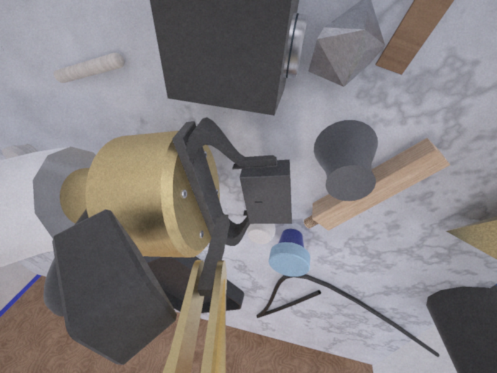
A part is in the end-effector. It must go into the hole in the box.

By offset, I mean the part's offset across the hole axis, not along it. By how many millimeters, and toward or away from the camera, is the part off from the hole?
4.2 mm away from the camera.
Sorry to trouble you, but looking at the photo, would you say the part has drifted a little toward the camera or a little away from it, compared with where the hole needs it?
away
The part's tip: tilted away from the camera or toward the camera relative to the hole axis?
away
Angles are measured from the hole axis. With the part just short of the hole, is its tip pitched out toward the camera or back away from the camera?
Back away from the camera
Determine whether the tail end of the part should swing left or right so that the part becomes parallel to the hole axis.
left
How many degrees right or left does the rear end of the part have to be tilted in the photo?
2° left.
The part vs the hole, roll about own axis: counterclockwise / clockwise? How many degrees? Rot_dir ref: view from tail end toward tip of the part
Hard to tell from this view: probably between 8 degrees clockwise and 38 degrees counterclockwise. A closer look or another angle would help.
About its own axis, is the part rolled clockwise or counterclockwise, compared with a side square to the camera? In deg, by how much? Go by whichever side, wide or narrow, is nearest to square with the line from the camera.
Unclear from this view: probably between 4 degrees counterclockwise and 49 degrees counterclockwise. A closer look or another angle would help.
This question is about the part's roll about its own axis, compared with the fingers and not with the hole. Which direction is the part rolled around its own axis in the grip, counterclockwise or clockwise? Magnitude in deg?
Hard to tell from this view: somewhere between 22 degrees clockwise and 24 degrees counterclockwise. A closer look or another angle would help.
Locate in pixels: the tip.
(224, 215)
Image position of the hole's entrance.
(258, 202)
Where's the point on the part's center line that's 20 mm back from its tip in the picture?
(218, 242)
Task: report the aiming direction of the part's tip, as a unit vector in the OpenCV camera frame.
[0.09, -0.59, 0.80]
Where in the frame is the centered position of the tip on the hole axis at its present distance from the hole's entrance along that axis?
(256, 216)
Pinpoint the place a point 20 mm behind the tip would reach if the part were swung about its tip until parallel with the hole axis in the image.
(216, 244)
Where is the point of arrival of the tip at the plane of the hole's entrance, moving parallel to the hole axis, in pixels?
(228, 200)
